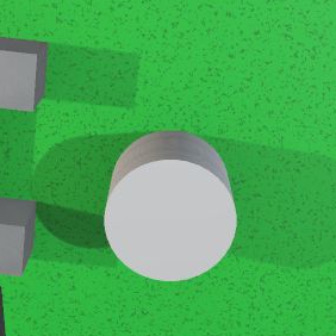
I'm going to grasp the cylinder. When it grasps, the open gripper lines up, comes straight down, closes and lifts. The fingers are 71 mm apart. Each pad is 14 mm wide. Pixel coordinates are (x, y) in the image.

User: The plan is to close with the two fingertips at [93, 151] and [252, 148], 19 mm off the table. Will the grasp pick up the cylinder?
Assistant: No.
